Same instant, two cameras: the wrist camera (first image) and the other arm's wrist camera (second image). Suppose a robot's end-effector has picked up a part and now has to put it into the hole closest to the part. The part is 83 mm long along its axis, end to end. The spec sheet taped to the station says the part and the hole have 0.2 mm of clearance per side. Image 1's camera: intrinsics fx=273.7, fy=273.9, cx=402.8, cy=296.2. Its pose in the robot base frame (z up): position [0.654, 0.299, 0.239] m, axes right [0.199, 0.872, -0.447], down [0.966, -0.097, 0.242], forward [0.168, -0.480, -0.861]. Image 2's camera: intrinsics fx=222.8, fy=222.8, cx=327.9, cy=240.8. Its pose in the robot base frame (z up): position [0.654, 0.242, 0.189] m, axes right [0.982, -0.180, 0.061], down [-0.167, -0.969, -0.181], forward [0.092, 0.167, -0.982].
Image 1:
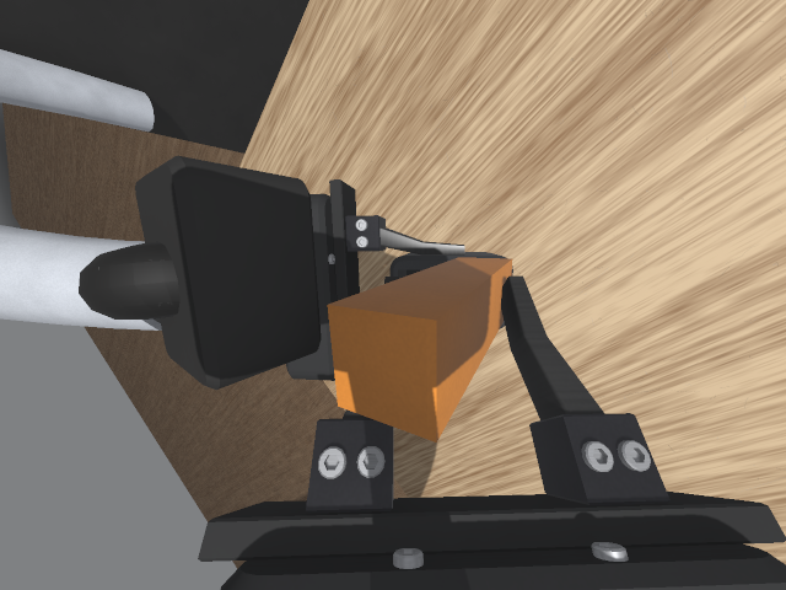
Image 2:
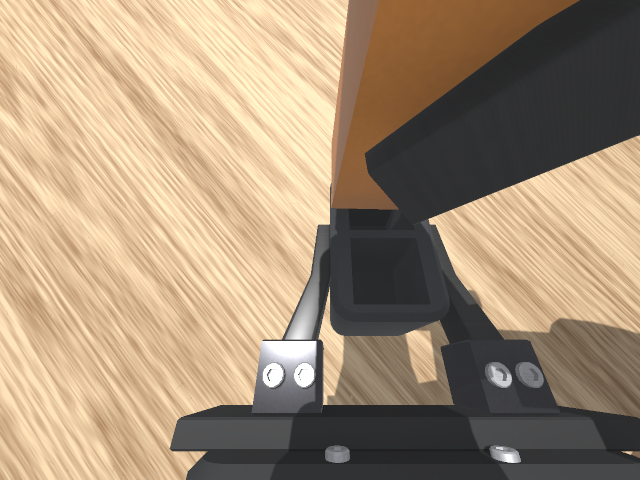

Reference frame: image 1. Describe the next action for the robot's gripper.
Tilt the part's tail end 20.5° to the right and 3.4° toward the top of the picture, pivoting on its tip. Move the part 2 mm to the left and 7 mm toward the bottom of the picture. Then guide it straight in.
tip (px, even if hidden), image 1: (483, 283)
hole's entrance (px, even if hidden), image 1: (474, 293)
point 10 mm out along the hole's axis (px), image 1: (477, 298)
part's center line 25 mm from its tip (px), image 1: (467, 296)
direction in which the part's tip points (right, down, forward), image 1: [0.48, -0.23, 0.85]
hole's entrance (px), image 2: (378, 204)
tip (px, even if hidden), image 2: (364, 177)
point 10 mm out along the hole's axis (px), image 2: (384, 185)
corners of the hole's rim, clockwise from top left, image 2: (347, 181), (403, 181), (414, 229), (349, 229)
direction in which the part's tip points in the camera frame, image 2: [-0.05, 0.14, 0.99]
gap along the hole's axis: 11 mm
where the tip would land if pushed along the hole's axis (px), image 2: (360, 198)
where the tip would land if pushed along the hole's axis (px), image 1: (480, 279)

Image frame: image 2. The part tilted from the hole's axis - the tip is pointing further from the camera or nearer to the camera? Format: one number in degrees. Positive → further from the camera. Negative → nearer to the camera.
+19.1
